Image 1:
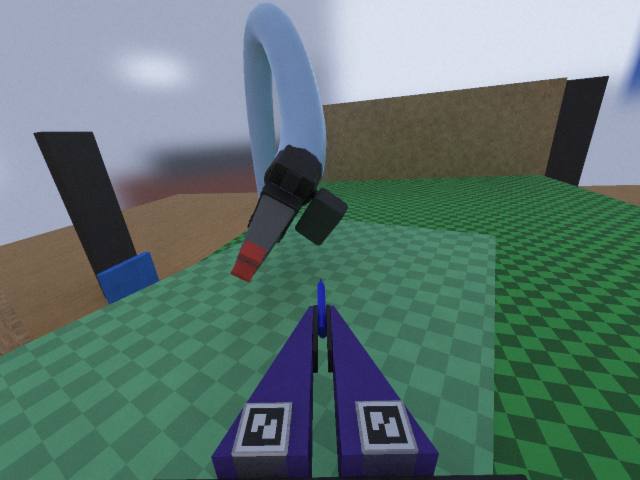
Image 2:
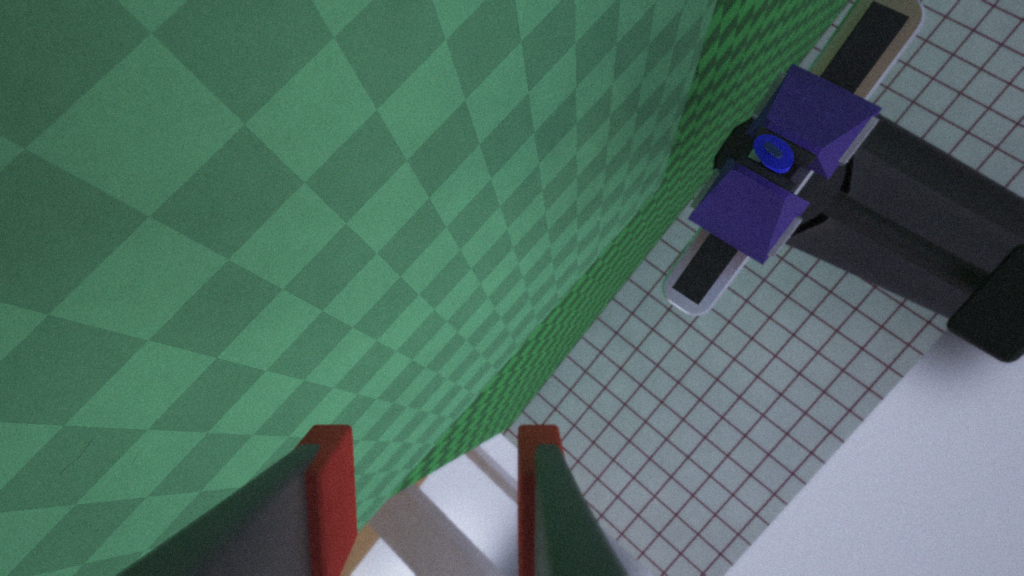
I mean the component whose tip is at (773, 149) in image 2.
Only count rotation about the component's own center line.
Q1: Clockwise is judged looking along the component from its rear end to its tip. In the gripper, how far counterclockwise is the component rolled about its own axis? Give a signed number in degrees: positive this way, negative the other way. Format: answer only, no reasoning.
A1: 8

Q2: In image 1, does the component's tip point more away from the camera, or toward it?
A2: Away

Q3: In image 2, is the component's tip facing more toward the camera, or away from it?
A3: Toward
